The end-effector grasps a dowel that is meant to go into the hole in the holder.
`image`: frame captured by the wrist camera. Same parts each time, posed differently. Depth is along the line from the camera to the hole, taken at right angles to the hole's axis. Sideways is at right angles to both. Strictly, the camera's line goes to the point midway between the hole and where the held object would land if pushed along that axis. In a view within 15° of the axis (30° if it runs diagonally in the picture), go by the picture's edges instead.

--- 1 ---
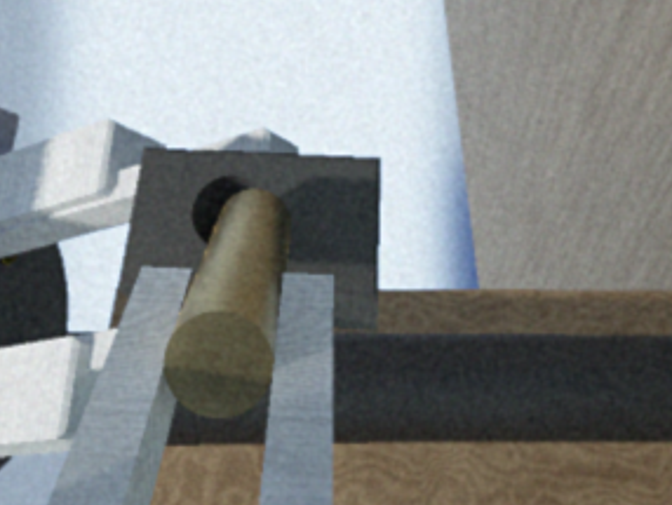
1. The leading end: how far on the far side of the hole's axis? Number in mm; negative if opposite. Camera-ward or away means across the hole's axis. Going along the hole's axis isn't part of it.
-5
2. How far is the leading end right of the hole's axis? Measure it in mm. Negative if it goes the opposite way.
3
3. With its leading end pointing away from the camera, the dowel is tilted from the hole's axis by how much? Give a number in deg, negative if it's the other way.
32

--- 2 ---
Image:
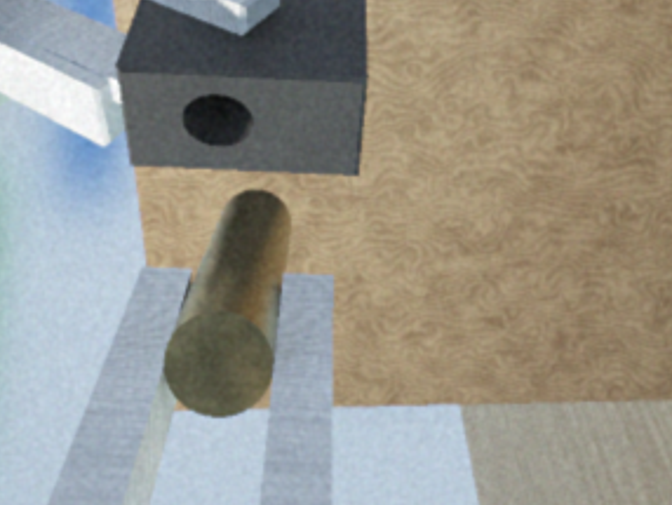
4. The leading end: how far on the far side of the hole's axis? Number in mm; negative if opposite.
5
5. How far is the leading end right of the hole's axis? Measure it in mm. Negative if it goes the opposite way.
8
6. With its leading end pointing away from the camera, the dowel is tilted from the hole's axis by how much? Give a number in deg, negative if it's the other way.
32

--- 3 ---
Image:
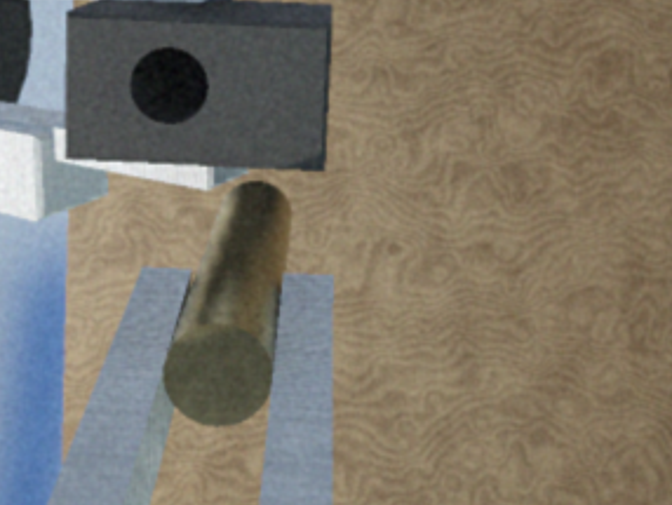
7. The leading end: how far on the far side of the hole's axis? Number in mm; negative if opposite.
13
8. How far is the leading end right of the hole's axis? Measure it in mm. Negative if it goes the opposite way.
20
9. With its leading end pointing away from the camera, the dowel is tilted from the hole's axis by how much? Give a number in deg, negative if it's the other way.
0

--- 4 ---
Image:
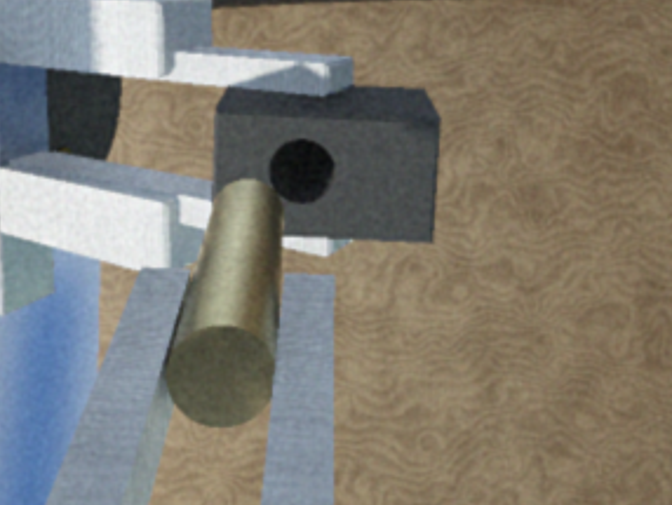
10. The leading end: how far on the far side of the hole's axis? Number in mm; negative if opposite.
2
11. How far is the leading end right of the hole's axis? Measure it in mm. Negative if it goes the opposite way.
-8
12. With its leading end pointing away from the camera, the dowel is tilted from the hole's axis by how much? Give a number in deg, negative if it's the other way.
-1

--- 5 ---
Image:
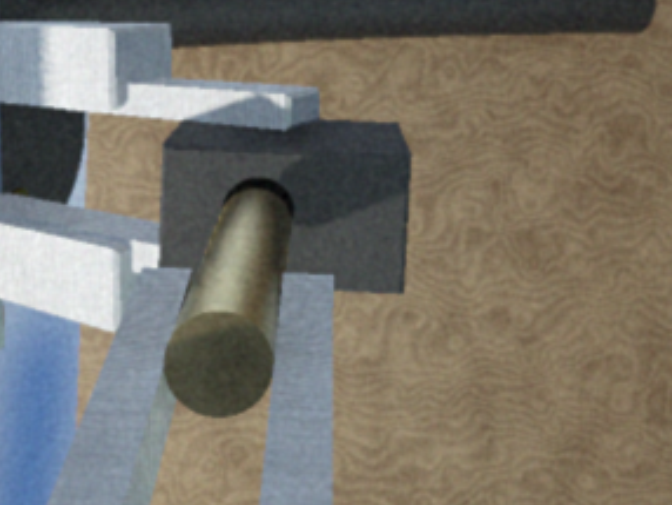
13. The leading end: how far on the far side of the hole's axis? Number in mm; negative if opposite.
0
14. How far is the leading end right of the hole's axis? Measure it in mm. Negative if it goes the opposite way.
0
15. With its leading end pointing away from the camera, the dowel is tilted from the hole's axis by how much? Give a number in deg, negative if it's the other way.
0

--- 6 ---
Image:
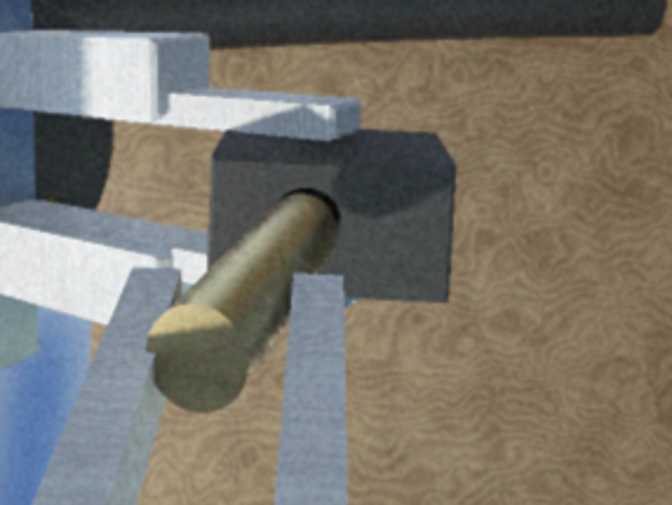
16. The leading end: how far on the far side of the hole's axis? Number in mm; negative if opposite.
-2
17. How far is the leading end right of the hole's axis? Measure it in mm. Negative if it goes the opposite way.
-1
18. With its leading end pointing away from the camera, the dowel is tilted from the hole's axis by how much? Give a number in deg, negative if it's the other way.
0

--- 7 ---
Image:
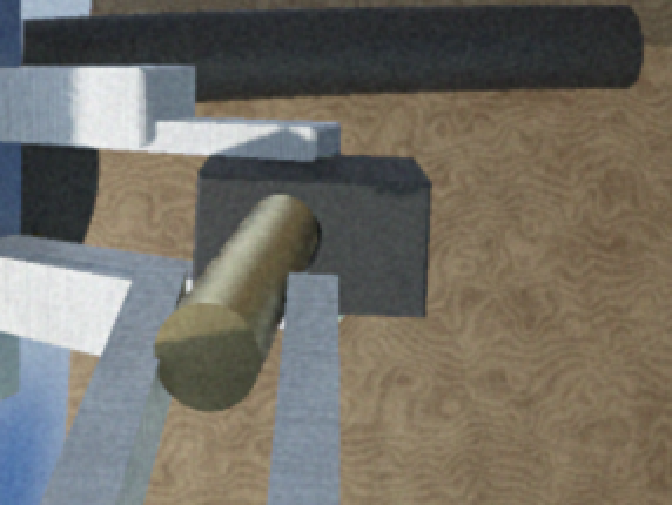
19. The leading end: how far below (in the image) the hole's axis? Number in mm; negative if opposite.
-5
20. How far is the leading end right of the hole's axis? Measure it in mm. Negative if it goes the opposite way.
-1
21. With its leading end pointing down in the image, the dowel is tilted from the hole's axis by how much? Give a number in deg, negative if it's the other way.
-2

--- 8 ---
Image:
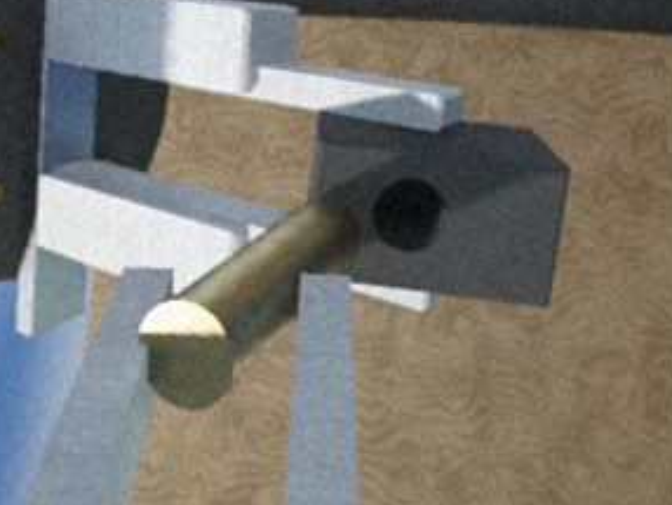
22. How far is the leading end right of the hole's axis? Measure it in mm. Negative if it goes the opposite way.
-13
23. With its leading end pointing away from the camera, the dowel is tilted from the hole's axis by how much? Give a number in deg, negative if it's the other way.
6
